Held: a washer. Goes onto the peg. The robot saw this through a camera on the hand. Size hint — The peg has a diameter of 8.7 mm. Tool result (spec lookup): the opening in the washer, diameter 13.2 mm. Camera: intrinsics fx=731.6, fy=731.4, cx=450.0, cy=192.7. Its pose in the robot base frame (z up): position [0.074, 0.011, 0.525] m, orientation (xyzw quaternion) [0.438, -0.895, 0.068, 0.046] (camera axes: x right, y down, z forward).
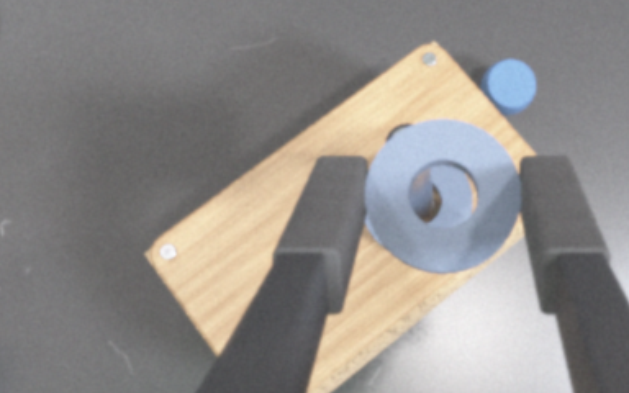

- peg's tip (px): x=406, y=141
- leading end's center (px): x=443, y=198
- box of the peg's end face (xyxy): [391, 127, 420, 154]
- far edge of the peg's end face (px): x=404, y=127
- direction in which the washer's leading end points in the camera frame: [-0.02, 0.21, 0.98]
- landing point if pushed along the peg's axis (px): x=443, y=199
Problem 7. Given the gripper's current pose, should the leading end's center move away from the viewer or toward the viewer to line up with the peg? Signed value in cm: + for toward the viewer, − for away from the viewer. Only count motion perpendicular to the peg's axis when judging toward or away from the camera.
-1.28
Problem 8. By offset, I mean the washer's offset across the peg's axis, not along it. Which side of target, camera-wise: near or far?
Near.
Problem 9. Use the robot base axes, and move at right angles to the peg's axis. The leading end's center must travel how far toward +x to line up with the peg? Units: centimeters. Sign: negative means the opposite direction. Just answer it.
1.36
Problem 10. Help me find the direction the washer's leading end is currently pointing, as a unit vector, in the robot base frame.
[-0.18, -0.01, -0.98]
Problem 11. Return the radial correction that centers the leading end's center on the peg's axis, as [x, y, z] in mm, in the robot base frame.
[13.6, -1.8, -3.1]
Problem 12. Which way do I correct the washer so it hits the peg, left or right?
left
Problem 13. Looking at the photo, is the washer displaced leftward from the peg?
No
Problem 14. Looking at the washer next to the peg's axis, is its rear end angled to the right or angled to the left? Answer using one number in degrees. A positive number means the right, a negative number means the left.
1
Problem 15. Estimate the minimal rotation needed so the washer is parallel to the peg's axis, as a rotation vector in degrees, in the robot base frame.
[1, 3, 0]
